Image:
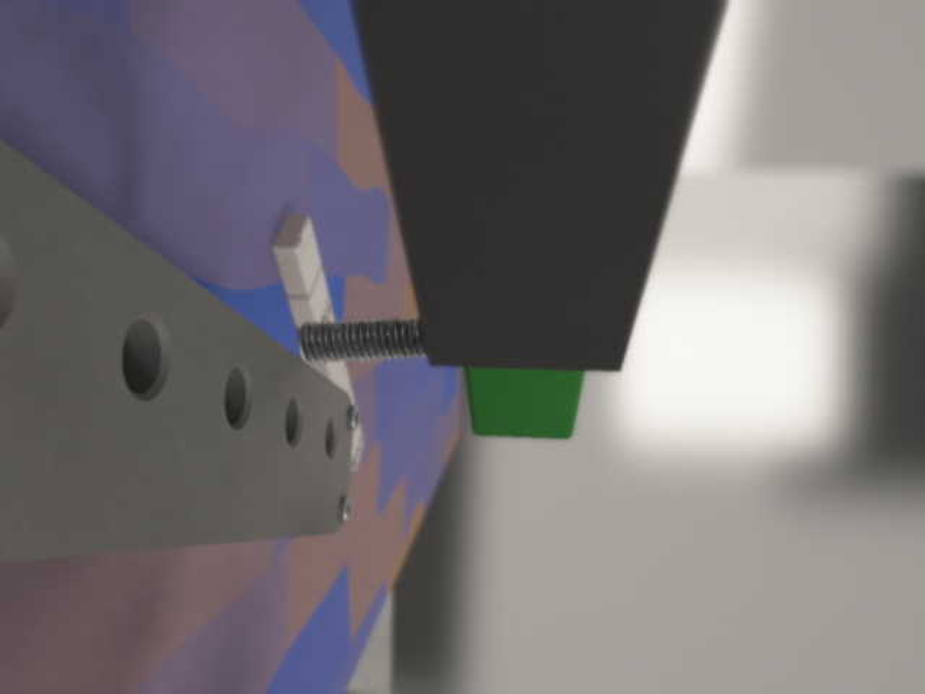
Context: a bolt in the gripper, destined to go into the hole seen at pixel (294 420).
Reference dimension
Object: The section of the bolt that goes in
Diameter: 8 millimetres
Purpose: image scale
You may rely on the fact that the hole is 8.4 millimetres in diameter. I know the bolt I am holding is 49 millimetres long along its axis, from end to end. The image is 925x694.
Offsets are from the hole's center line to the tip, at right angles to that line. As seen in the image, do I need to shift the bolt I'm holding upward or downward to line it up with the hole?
downward

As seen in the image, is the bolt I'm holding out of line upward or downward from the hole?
upward

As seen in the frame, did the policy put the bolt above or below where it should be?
Above

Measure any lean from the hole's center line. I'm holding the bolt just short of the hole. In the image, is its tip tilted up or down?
Down

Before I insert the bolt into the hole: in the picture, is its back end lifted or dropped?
Lifted

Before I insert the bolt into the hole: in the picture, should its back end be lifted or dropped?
Dropped

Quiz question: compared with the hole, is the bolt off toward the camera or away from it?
Away from it
